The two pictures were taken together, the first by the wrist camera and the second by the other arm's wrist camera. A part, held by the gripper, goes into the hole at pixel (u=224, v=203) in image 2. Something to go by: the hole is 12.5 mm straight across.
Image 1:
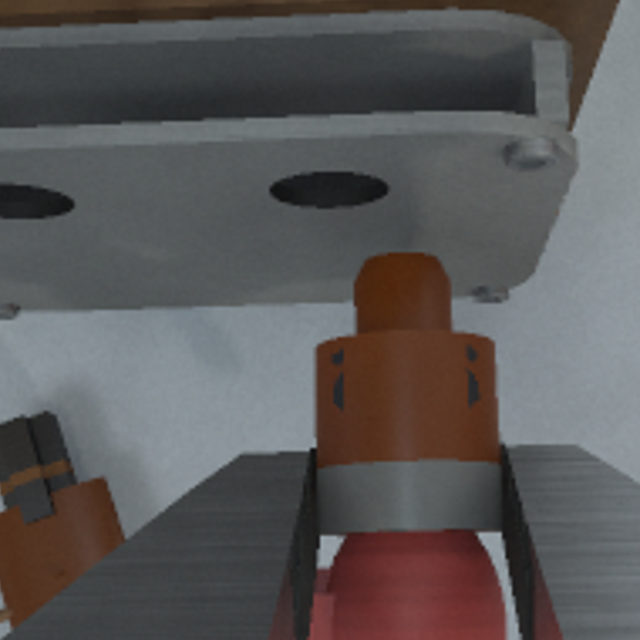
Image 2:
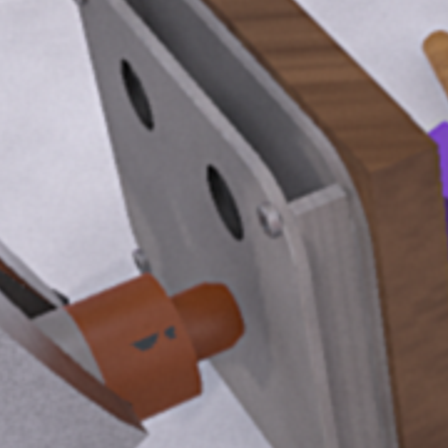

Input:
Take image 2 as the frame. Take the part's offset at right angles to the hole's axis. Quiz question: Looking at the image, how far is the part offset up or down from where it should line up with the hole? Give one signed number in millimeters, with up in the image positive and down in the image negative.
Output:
-15.2 mm

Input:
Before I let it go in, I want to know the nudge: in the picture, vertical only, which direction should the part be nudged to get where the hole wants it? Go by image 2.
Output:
Up

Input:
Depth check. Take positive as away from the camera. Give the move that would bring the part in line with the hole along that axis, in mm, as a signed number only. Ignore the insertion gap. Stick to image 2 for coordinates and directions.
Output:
-3.9

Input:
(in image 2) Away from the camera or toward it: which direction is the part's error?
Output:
Away from the camera.
